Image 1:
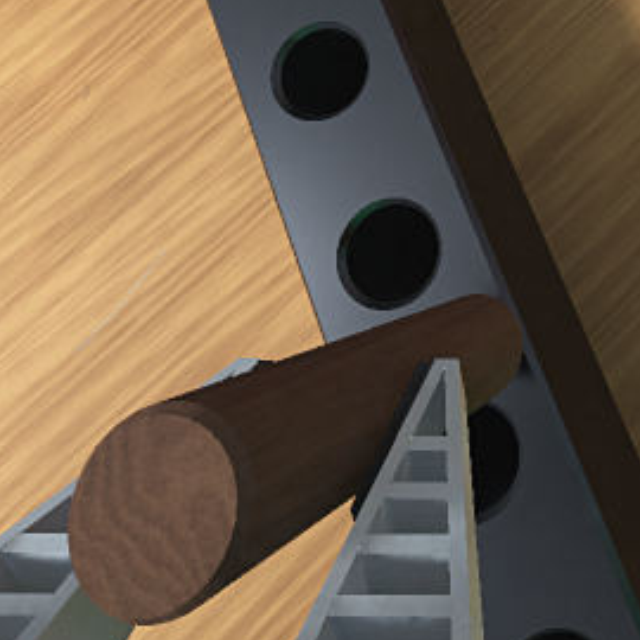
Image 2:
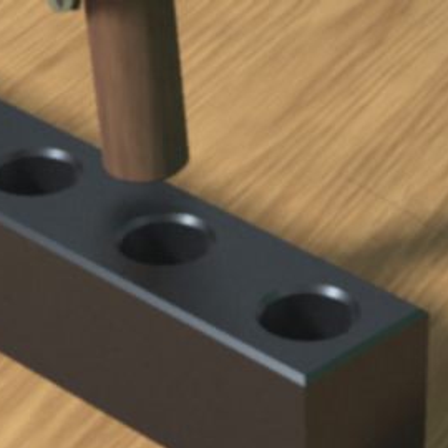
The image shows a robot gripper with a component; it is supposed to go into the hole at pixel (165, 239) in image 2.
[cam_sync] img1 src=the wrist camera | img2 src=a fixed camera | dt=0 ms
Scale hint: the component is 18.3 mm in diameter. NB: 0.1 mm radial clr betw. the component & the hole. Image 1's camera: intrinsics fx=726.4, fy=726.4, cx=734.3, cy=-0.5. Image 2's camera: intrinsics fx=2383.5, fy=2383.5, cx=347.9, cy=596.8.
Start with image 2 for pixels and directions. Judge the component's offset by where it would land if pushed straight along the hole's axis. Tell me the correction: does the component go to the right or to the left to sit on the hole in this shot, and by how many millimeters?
To the right, 3.0 millimeters

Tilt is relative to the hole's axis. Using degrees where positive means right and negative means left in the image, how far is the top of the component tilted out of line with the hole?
-3°

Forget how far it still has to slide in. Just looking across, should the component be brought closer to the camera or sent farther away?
closer

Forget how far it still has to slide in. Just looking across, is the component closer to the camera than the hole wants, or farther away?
farther away

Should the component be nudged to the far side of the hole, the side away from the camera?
No
